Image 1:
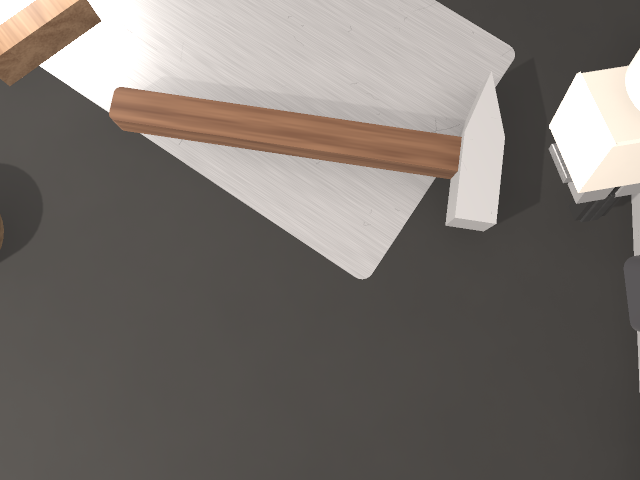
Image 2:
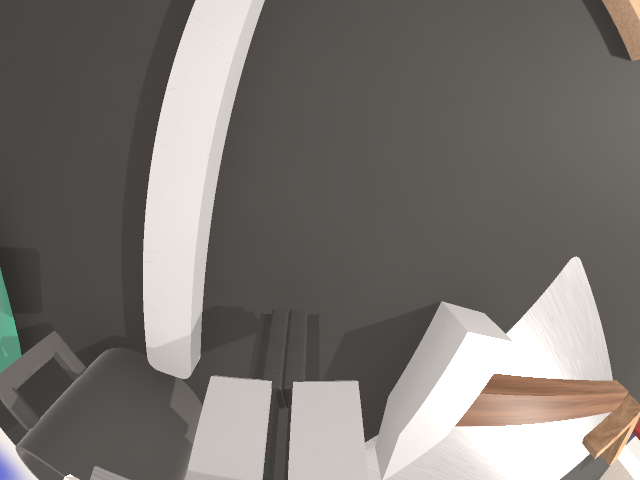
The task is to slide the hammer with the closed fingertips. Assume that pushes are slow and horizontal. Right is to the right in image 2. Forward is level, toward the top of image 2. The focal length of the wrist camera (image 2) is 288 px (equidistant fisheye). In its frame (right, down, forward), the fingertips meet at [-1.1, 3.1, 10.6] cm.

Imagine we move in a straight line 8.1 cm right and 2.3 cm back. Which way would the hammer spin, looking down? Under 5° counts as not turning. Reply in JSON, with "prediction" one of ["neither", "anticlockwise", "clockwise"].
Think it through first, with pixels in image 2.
The push goes from [290, 321] to [472, 355].
In image 2, it goes mostly right.
The center of mass is at [459, 396].
The push's line passes above the center of mass.
Pushing right, above the center of mass, turns it clockwise.
Answer: {"prediction": "clockwise"}
